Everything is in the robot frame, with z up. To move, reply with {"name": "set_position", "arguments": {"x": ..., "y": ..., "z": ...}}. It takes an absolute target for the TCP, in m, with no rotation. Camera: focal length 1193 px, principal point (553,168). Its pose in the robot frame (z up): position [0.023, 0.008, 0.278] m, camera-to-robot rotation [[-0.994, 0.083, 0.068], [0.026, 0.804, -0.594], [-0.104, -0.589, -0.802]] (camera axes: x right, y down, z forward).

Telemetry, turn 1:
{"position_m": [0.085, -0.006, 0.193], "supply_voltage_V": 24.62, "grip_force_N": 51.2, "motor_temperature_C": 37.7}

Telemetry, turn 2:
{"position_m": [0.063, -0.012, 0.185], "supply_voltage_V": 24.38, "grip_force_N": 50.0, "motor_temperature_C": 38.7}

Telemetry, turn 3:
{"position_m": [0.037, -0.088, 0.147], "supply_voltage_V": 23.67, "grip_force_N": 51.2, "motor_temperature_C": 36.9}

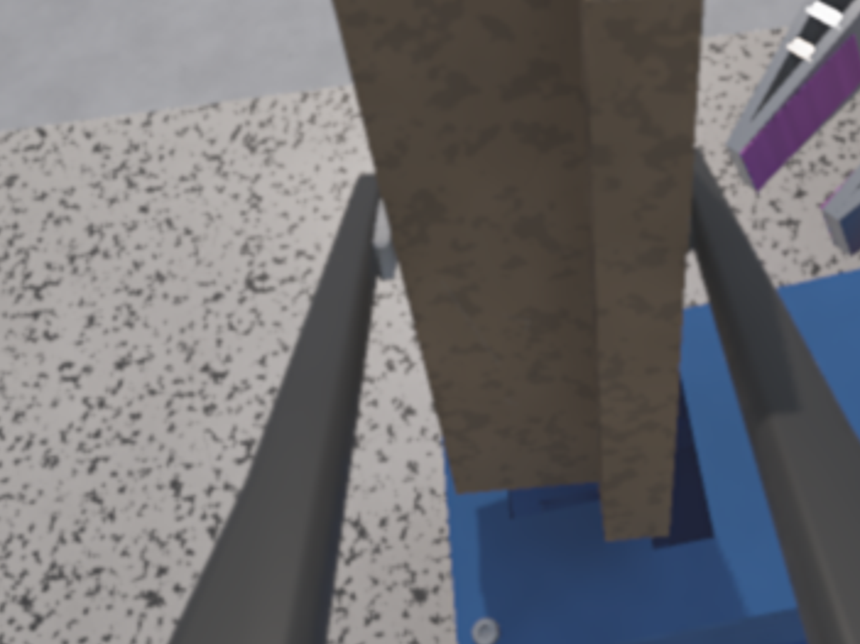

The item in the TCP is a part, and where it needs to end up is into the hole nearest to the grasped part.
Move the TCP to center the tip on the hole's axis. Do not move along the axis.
{"name": "set_position", "arguments": {"x": 0.031, "y": -0.089, "z": 0.148}}
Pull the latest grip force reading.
51.2 N
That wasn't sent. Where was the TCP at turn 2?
[0.063, -0.012, 0.185]
